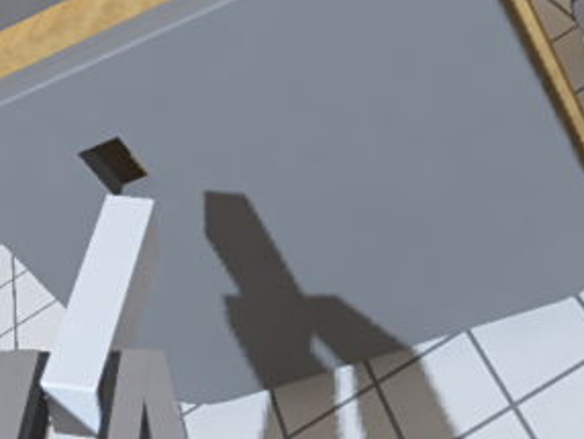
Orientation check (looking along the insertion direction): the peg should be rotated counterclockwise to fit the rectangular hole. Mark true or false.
True
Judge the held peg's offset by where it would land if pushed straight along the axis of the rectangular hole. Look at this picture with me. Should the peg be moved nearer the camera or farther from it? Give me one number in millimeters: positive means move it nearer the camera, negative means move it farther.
-10 mm
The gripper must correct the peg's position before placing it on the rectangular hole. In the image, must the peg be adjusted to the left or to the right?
To the left
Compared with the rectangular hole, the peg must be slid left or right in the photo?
Left
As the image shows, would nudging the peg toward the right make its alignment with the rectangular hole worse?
Yes
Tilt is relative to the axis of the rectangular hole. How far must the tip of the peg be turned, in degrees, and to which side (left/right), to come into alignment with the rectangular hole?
4.4 degrees, left
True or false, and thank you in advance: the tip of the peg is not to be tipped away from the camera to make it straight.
False
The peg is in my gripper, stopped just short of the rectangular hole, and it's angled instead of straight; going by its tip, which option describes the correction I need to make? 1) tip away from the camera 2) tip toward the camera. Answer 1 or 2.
1
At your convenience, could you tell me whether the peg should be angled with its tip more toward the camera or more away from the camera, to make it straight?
Away
